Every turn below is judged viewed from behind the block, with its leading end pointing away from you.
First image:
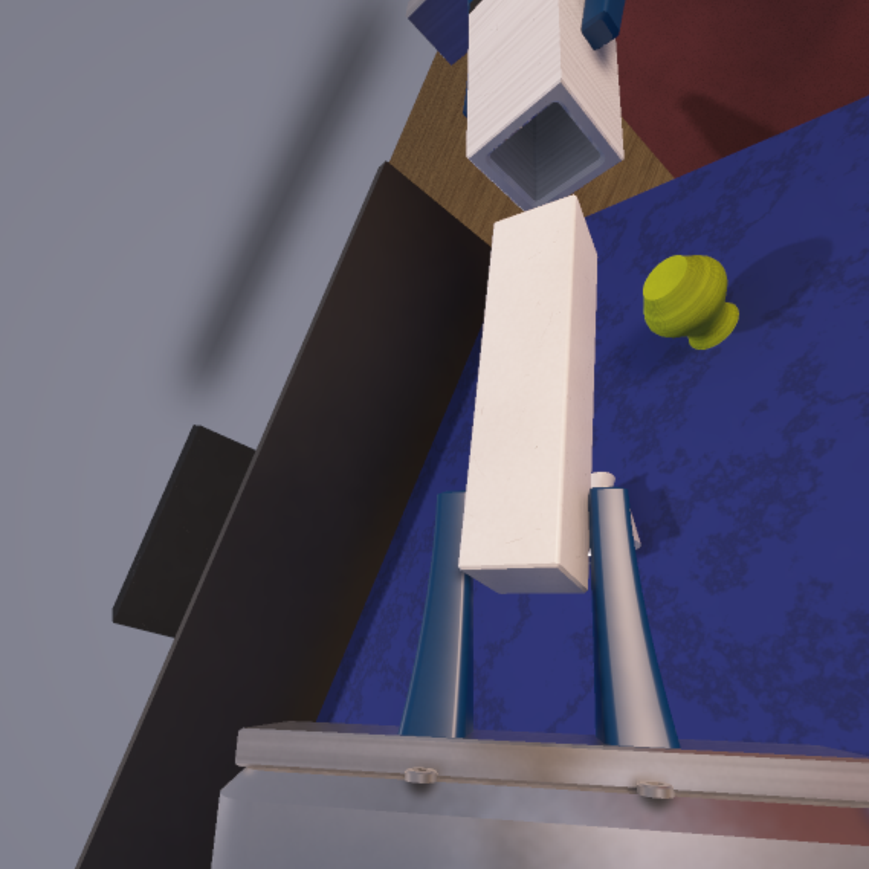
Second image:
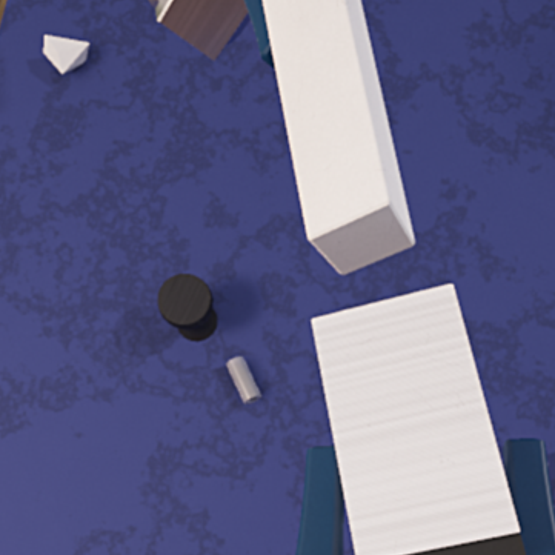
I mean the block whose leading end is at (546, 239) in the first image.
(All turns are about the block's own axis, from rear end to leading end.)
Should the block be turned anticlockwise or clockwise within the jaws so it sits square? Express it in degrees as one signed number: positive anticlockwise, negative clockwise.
-20

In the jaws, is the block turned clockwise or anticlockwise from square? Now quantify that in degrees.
20° anticlockwise
